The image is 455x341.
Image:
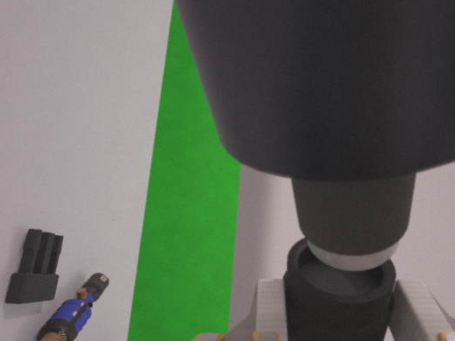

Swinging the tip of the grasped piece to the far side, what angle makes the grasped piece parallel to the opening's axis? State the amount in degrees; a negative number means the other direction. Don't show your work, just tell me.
-13

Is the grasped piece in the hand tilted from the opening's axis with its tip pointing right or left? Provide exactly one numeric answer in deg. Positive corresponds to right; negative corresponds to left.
+7

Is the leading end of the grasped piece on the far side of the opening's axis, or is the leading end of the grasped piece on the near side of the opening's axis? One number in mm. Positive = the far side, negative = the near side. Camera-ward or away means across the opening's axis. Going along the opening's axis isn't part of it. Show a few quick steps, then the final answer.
Tip at [351, 237], opening at [339, 262]
Gap along the axis ≈ 13.6 mm
Pushed straight in, it lands at [345, 272]
Its miss has a component of 8.9 px to the near side
Scale that way ≈ 1.99 px/mm
Offset = 8.9 / 1.99 = 4.5 mm
Final answer: -4.5
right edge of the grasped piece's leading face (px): [396, 241]
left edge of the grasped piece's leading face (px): [310, 233]
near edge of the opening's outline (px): [334, 291]
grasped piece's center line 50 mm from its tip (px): [347, 52]
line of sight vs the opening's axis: 51°
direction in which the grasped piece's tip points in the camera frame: [0.20, 0.75, 0.63]
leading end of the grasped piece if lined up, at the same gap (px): [344, 227]
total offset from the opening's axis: 5.0 mm
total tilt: 15°
